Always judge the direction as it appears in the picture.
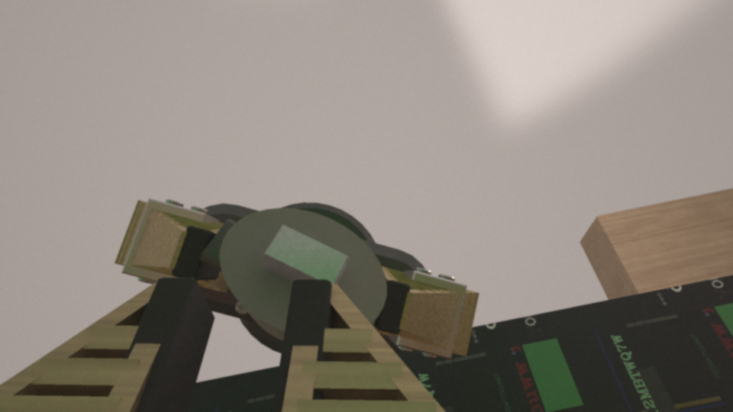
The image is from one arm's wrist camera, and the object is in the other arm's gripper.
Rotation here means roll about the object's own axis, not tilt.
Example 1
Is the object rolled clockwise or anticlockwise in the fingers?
clockwise
